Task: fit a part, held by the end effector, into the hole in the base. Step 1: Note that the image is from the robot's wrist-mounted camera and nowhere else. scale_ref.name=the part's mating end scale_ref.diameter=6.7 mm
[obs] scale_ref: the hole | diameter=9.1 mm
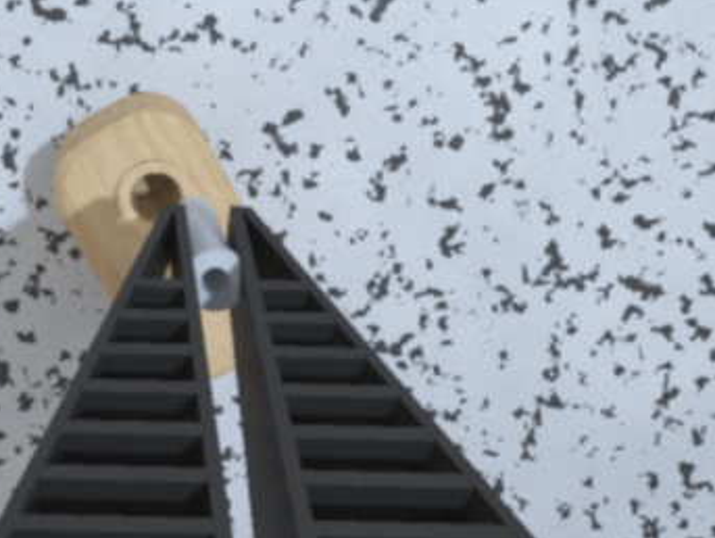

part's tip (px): (194, 215)
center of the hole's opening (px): (155, 198)
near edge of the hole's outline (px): (149, 174)
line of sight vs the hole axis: 16.7°
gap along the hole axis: 7 mm
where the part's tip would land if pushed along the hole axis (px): (191, 203)
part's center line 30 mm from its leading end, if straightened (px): (214, 277)

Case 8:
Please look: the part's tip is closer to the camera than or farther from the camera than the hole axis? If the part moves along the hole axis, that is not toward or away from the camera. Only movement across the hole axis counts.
farther

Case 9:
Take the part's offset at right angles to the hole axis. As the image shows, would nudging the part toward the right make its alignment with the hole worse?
Yes

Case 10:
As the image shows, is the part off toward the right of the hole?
Yes
